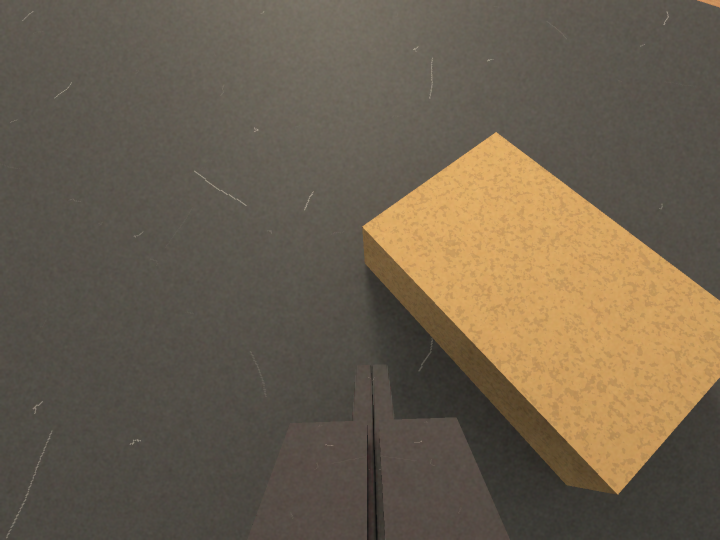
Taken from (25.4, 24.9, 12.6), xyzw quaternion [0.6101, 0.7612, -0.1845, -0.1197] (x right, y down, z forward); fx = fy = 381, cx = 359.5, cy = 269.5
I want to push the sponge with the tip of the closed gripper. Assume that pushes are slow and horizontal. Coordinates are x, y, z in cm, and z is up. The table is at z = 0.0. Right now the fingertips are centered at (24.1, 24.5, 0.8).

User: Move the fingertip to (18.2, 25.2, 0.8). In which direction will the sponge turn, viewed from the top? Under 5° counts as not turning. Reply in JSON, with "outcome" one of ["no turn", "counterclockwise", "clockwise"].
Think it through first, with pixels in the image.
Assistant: The push goes from (373, 399) to (428, 232).
In the image, it goes mostly up.
The center of mass is at (527, 291). Projected to the push's height, it's at (522, 296).
The push's line passes left of the center of mass.
Pushing up, left of the center of mass, turns it clockwise.
Answer: {"outcome": "clockwise"}

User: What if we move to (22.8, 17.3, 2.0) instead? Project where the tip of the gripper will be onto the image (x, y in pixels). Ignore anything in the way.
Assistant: (151, 295)

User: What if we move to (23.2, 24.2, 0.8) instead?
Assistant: (373, 366)

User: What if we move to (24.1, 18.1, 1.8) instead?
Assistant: (161, 344)

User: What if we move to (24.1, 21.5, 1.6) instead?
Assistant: (271, 371)
